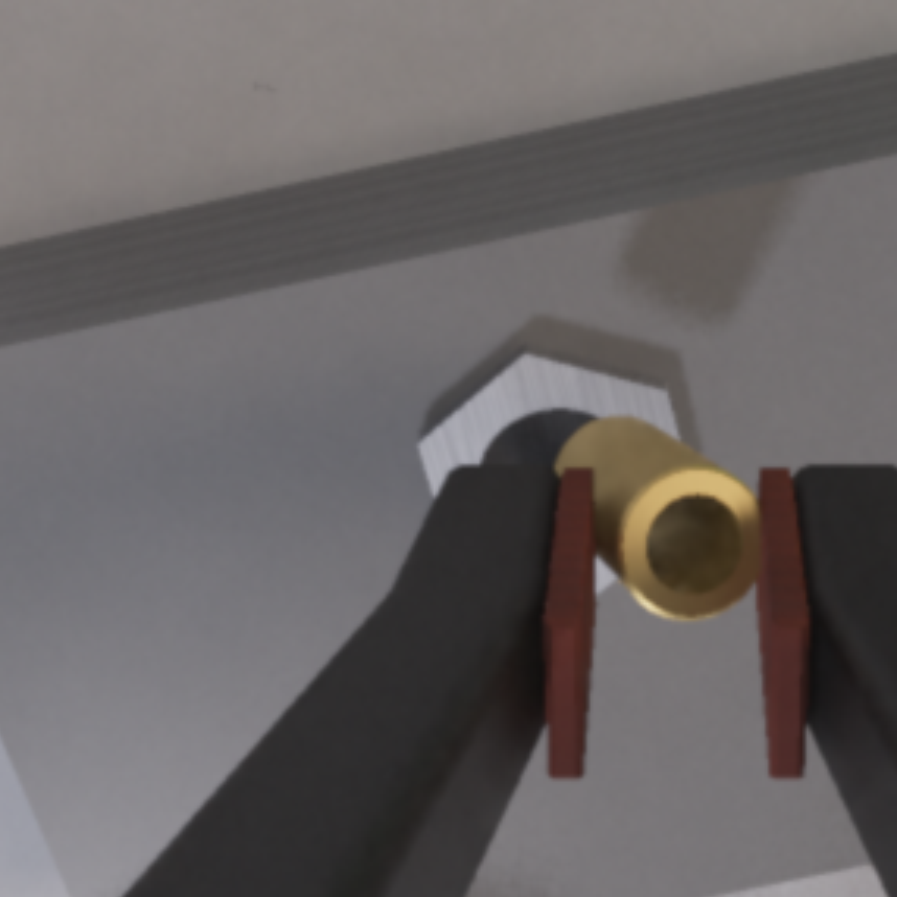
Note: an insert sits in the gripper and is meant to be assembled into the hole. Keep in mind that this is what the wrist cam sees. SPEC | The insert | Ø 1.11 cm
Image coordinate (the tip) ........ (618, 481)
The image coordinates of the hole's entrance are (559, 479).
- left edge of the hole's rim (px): (477, 482)
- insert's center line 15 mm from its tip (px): (662, 517)
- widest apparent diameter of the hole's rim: 163 px
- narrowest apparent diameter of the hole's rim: 140 px
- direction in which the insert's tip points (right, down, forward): [-0.25, -0.01, 0.97]
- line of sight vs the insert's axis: 17 degrees
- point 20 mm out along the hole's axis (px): (558, 616)
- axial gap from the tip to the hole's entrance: 7 mm
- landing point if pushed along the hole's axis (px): (616, 437)
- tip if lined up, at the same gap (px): (558, 525)
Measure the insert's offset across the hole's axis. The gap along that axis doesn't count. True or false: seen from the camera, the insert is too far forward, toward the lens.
True
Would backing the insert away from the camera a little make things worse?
No
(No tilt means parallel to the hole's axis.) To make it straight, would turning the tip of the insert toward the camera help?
Yes
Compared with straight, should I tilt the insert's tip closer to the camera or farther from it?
Closer to the camera.
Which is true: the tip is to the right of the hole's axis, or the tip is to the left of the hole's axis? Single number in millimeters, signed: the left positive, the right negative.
-5
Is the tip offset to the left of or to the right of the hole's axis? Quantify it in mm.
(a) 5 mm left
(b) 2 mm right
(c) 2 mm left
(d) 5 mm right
d
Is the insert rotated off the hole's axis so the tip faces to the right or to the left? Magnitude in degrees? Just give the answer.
12 degrees left
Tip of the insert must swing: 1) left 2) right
2
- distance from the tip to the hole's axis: 7 mm
